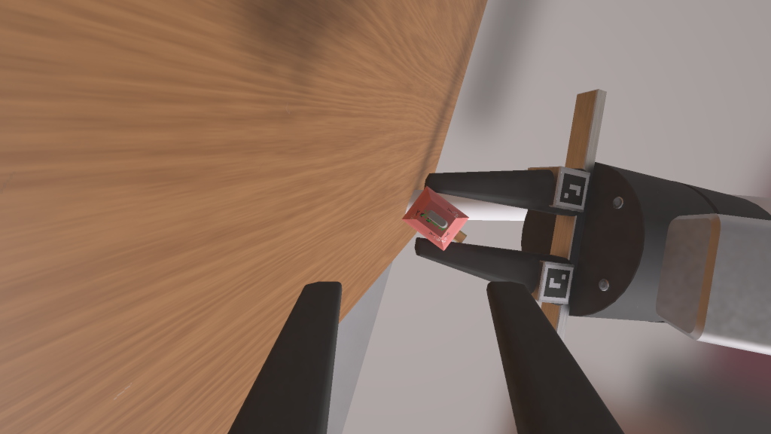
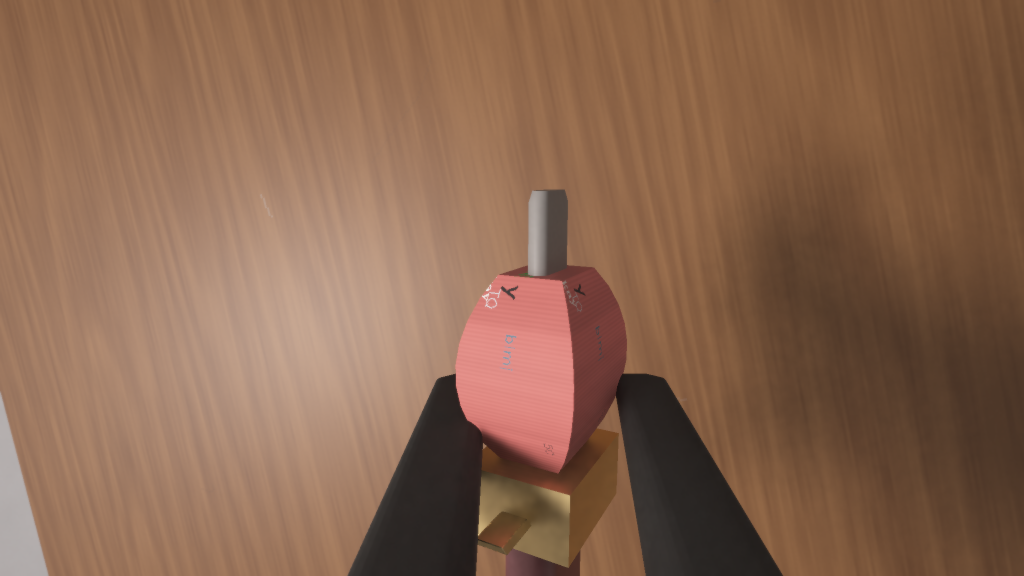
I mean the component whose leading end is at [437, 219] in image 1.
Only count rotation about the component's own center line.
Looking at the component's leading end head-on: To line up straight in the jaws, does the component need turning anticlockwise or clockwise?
anticlockwise
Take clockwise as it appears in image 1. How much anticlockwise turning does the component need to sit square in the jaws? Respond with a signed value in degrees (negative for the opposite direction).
27.8
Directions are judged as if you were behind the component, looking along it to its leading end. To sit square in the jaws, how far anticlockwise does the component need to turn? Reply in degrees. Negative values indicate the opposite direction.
-27.8
